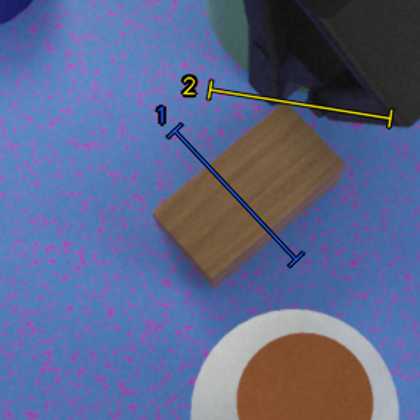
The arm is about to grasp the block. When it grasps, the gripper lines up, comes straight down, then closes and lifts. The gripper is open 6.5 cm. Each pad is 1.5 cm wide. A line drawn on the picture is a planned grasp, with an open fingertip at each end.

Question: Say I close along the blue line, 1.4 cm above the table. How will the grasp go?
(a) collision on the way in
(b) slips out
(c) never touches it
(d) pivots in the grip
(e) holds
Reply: e
